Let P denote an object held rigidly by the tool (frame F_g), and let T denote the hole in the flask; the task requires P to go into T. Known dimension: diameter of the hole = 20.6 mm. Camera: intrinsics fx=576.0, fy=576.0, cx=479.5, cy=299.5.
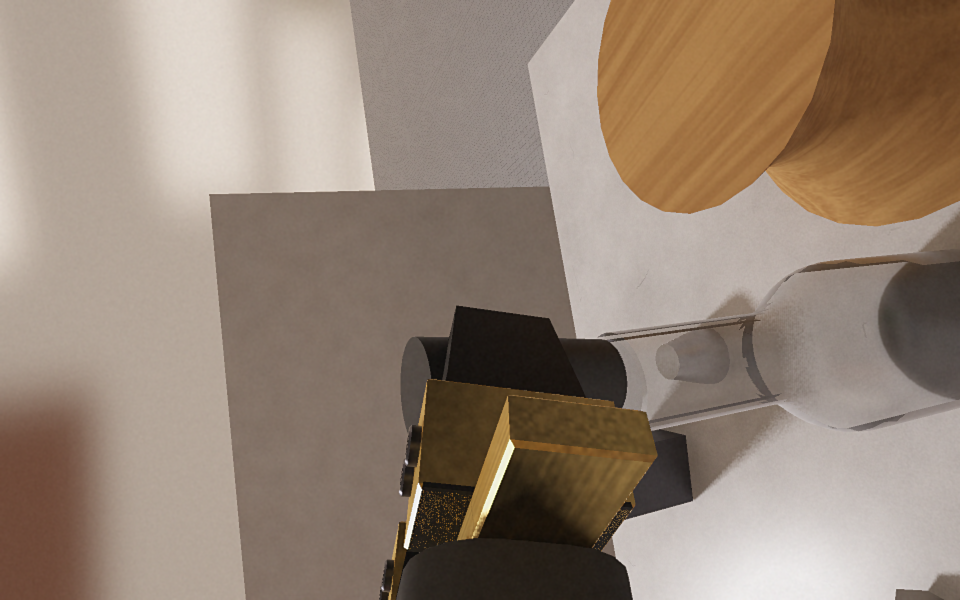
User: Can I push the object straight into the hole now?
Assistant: No. Swing the object's back end 5° down in the image and 3° farther from the camera, pivoting on its leading end. Move the object 2 mm down in the image and 1 mm farther from the camera. Then push it straight in.
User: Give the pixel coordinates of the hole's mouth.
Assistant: (614, 383)
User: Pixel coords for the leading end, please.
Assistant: (602, 378)
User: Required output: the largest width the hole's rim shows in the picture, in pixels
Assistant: 90 px
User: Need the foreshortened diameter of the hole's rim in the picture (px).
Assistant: 49 px
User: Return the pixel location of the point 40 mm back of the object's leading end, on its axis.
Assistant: (436, 389)
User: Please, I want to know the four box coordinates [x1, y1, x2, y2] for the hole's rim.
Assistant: [590, 339, 642, 428]
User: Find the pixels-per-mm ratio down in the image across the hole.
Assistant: 4.4
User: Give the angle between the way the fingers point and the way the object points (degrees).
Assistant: 73°
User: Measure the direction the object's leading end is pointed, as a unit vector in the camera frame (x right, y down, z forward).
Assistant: [0.92, 0.00, 0.39]
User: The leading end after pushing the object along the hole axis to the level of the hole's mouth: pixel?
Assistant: (615, 376)
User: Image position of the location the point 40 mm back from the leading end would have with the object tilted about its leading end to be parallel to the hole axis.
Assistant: (435, 406)
